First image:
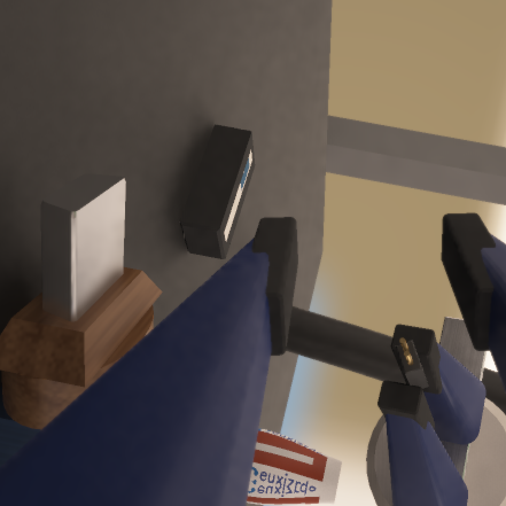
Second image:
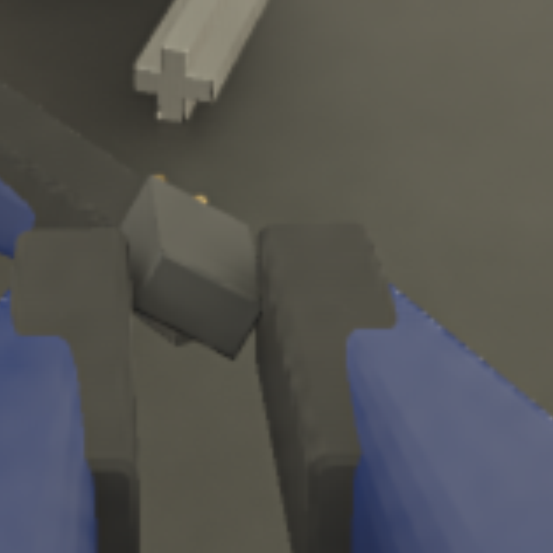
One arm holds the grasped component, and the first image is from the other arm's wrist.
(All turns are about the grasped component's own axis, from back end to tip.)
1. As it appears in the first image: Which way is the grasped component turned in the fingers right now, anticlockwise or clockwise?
anticlockwise
